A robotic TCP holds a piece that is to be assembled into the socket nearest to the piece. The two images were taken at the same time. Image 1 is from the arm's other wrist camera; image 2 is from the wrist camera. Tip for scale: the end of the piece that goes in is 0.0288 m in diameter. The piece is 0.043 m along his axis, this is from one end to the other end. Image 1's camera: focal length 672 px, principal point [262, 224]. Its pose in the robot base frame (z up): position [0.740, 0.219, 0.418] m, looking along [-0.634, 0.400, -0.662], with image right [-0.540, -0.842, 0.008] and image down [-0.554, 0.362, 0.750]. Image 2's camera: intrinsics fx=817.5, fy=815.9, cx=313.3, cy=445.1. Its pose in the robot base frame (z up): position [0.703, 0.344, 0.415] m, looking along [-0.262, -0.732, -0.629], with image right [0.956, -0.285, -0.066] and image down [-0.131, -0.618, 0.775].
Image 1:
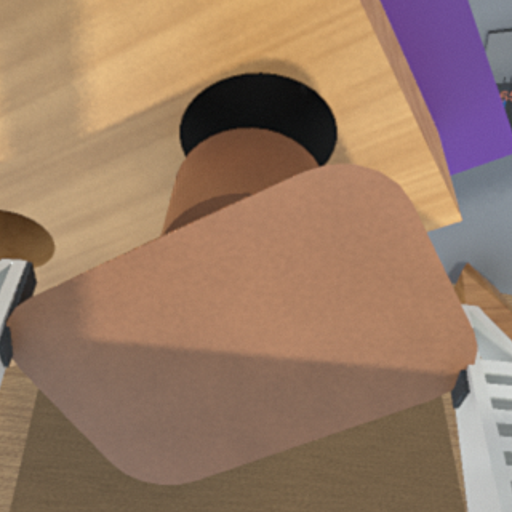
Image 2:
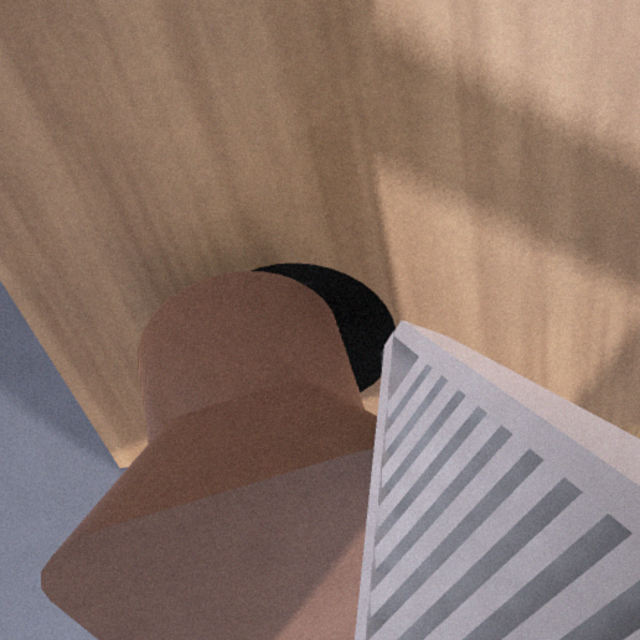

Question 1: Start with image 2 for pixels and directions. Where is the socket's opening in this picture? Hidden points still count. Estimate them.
[300, 340]
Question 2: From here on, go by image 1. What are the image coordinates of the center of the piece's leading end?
[250, 195]
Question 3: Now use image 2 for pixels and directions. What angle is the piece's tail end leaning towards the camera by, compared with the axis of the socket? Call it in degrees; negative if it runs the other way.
-1
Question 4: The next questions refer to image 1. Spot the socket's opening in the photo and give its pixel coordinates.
[258, 138]
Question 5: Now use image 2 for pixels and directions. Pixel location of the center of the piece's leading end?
[238, 344]
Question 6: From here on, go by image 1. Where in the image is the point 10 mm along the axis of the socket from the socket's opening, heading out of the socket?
[258, 176]
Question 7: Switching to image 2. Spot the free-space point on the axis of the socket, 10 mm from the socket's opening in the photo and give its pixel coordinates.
[295, 388]
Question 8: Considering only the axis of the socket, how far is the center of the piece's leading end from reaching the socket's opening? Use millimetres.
5.7 mm
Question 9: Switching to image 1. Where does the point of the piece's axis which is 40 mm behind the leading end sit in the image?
[242, 337]
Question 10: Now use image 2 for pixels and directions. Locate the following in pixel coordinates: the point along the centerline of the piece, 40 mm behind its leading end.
[294, 592]
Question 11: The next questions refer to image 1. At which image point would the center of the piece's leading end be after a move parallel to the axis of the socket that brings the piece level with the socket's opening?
[250, 174]
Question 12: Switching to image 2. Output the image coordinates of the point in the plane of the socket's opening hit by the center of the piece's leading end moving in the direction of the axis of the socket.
[242, 317]
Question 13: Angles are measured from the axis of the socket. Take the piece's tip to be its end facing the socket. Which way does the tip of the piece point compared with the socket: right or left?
Left
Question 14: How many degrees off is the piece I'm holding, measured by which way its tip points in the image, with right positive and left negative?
-17°
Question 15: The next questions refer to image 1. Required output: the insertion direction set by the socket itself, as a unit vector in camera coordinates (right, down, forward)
[-0.01, -0.75, 0.66]
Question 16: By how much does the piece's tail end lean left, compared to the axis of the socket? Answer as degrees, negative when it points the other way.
1
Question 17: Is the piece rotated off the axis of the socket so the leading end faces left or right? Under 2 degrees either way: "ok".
ok
